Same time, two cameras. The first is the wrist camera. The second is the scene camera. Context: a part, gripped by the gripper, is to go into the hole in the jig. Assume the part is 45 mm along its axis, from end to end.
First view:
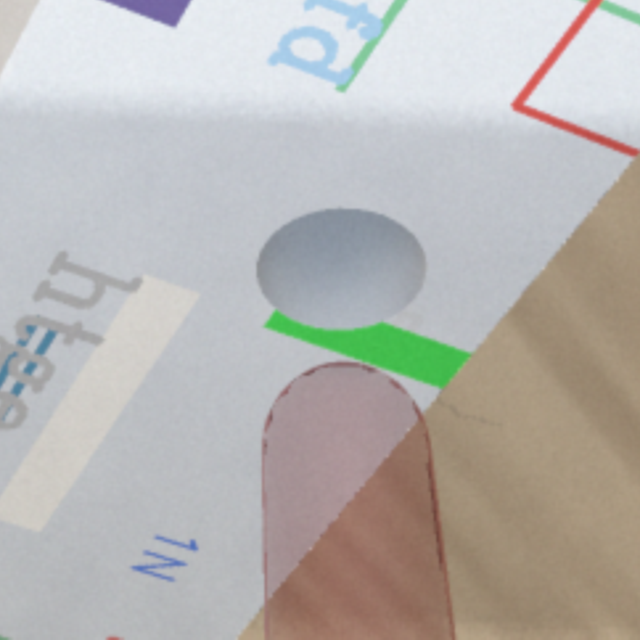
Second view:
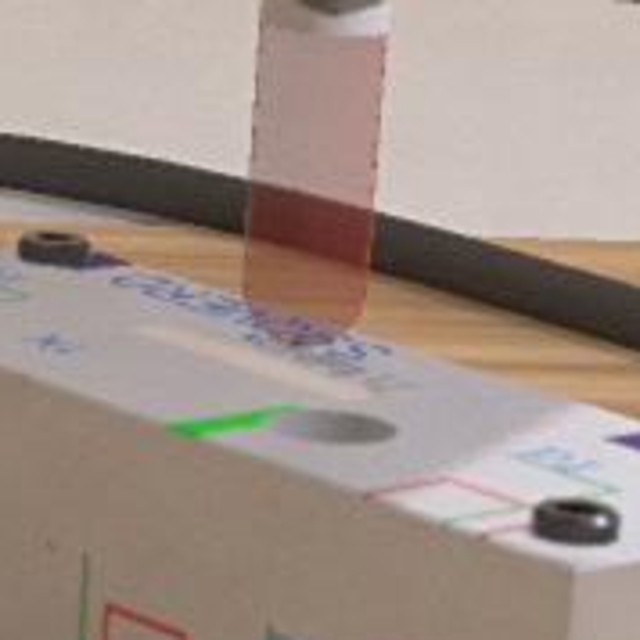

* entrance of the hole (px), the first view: (341, 270)
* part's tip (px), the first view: (340, 382)
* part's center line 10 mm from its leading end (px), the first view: (353, 552)
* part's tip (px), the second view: (300, 344)
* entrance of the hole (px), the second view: (330, 426)
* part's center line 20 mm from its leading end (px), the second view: (321, 55)
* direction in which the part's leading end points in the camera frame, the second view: [-0.07, 0.94, 0.34]
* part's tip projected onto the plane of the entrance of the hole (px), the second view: (295, 420)
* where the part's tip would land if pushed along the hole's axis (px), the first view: (335, 305)

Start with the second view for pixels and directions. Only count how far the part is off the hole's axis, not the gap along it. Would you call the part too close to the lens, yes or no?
No

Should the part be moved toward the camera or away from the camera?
toward the camera

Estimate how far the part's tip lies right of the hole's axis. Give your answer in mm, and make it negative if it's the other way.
-2

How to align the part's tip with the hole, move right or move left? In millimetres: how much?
right, 2 mm

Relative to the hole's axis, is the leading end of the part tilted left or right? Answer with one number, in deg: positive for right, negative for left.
0

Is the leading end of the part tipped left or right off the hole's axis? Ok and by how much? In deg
0°
